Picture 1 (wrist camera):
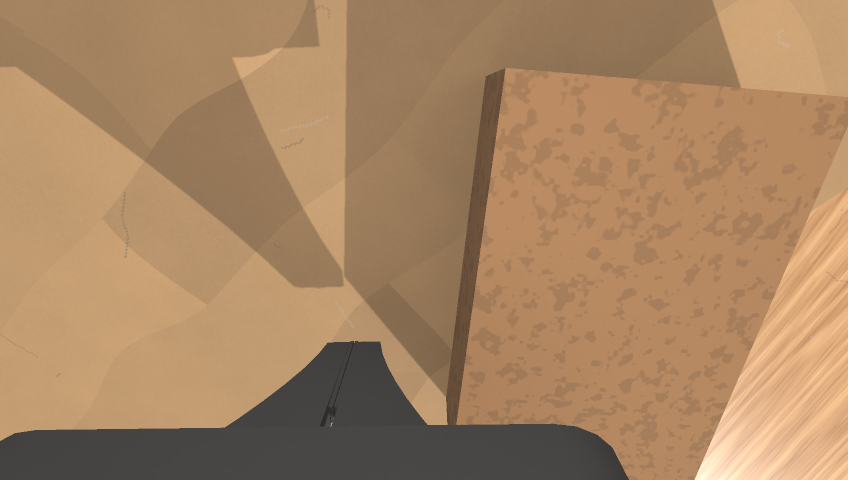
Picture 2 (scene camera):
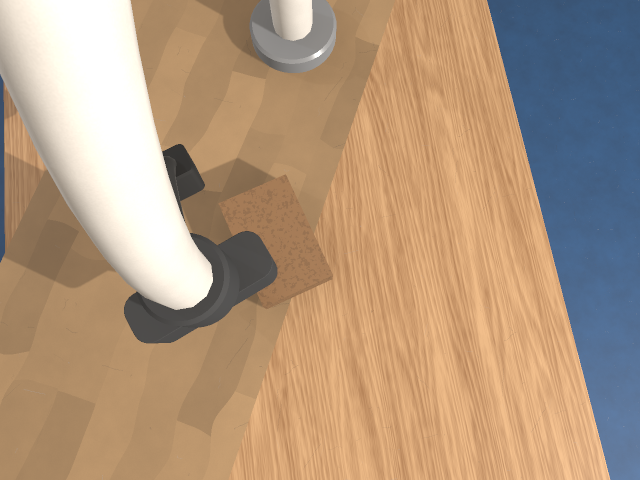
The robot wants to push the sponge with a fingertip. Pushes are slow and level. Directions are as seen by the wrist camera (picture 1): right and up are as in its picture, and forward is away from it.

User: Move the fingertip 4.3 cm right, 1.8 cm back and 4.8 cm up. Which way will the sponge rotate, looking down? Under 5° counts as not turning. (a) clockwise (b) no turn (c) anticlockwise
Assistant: a

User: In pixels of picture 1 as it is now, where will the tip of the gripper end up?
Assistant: [512, 178]

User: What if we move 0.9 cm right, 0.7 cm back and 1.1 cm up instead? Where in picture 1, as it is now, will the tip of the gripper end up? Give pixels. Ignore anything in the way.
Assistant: [381, 317]

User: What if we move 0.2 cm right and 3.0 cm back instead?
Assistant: [338, 385]
